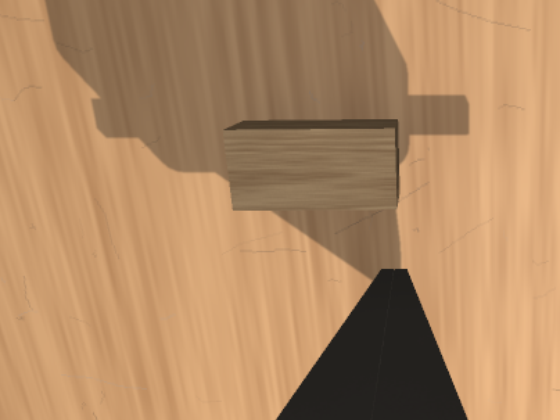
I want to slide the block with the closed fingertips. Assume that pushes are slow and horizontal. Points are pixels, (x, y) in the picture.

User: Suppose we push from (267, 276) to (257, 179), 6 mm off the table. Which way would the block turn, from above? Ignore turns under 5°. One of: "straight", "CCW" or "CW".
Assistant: CW
